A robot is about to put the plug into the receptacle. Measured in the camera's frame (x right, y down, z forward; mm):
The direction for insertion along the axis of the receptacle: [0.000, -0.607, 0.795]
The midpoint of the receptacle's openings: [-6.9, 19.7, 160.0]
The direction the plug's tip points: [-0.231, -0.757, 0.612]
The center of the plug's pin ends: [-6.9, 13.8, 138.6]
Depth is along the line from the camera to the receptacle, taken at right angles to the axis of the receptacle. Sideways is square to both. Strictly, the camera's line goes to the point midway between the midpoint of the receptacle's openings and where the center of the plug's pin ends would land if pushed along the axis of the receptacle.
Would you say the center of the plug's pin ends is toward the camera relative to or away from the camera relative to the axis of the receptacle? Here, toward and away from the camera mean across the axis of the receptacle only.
toward

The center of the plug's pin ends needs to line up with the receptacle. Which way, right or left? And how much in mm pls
right, 1 mm

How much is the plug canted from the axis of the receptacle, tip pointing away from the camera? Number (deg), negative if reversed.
-13

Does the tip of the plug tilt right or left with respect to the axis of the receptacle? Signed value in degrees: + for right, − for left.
-14
